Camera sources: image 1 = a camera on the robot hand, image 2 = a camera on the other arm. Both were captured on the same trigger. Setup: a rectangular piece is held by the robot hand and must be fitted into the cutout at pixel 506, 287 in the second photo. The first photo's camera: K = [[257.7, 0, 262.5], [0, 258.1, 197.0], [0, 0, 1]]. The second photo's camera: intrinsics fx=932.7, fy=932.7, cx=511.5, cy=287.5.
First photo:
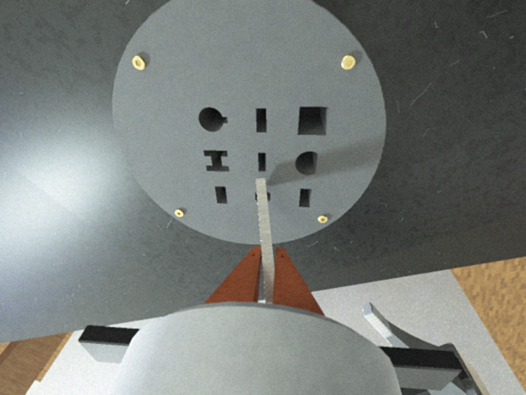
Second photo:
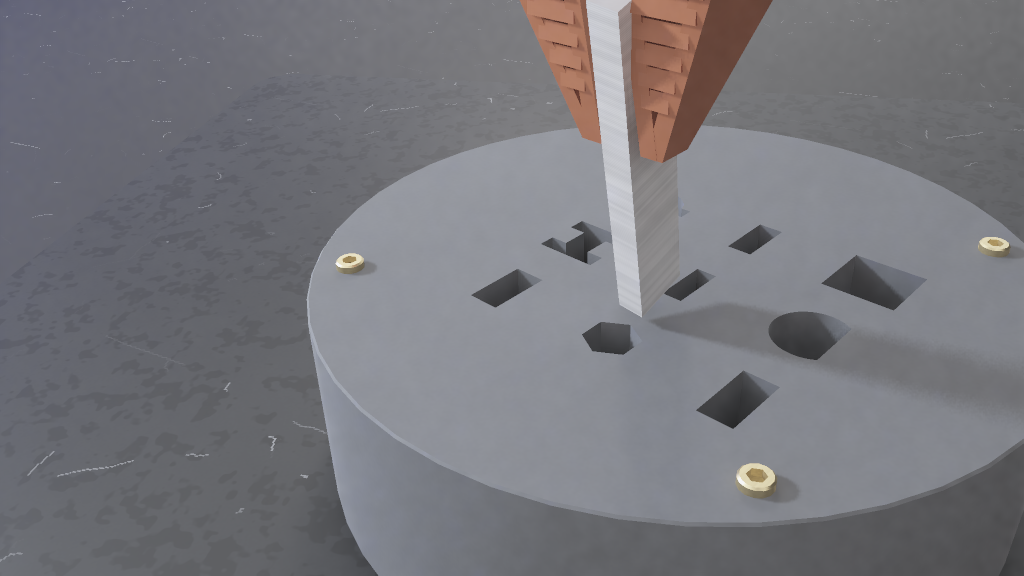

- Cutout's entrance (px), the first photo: [221, 195]
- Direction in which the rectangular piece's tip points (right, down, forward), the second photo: [0.16, 0.61, 0.78]

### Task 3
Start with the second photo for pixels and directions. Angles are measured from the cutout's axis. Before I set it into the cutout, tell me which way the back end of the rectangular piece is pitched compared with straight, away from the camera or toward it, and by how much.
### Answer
Toward the camera by 20.6°
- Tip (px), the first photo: [260, 184]

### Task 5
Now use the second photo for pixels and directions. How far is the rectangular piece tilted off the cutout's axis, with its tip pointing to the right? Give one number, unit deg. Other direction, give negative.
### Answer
6.0

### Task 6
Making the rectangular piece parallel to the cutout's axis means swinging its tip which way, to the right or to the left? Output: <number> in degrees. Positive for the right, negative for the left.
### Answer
-6.0
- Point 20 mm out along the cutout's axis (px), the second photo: [503, 195]
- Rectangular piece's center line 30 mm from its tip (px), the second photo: [642, 175]

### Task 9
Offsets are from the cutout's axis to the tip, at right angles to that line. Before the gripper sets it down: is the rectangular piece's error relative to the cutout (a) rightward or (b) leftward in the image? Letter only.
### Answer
a
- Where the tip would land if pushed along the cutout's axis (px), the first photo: [261, 180]

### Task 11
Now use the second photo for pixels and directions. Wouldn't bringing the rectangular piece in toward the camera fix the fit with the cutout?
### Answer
No

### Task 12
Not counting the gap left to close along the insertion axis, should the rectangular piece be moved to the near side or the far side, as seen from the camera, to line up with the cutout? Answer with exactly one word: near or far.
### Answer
far
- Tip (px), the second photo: [649, 290]
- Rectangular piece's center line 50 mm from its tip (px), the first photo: [268, 269]
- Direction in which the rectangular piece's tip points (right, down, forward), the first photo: [-0.08, -0.83, 0.56]
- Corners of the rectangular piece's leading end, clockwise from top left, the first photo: [255, 178], [265, 178], [265, 190], [256, 190]
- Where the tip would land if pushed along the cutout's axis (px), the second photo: [648, 309]
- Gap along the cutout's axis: 4 mm
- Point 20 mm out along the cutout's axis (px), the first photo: [213, 216]
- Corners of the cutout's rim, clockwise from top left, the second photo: [470, 295], [517, 268], [542, 280], [495, 307]
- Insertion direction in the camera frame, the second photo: [0.03, 0.85, 0.53]

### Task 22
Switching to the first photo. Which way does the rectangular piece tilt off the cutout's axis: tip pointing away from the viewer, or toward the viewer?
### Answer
Toward
